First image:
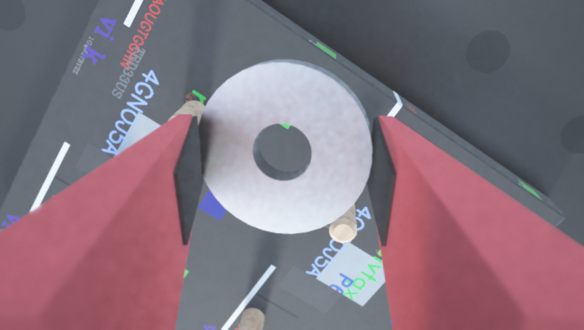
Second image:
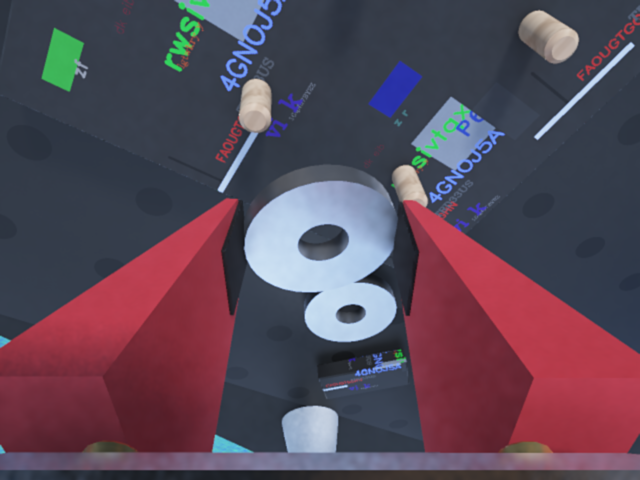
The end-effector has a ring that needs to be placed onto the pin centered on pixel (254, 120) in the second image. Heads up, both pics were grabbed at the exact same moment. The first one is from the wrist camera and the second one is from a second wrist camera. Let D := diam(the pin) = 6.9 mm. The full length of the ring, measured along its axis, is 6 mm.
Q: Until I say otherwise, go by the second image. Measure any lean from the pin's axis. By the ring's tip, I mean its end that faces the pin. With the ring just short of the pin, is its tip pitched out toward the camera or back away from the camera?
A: Out toward the camera
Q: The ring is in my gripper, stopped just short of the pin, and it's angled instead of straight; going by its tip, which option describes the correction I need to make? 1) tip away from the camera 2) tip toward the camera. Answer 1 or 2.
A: 1
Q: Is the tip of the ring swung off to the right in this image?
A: No.
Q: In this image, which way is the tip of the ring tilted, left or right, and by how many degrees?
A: Left, 5 degrees
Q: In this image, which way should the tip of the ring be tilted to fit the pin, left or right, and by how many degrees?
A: Right, 5 degrees
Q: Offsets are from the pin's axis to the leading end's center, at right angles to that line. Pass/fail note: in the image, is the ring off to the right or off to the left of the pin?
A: Off to the right
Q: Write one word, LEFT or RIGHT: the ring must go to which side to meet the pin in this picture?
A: LEFT
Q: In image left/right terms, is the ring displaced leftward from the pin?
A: No
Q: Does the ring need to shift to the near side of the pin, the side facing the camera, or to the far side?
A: near
